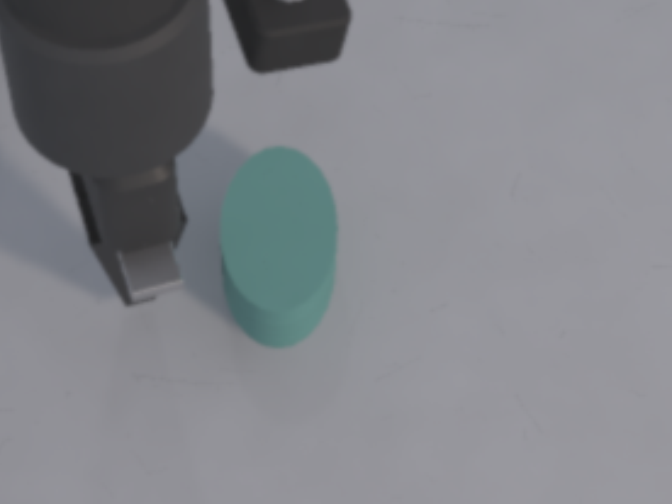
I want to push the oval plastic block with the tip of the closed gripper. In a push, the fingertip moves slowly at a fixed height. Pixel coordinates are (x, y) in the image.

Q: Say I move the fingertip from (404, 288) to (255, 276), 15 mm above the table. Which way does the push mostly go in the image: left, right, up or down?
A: left

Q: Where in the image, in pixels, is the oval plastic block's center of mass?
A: (278, 246)

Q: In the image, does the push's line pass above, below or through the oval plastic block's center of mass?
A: Below it

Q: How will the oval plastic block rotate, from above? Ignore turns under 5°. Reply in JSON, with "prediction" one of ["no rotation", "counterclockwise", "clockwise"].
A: {"prediction": "clockwise"}
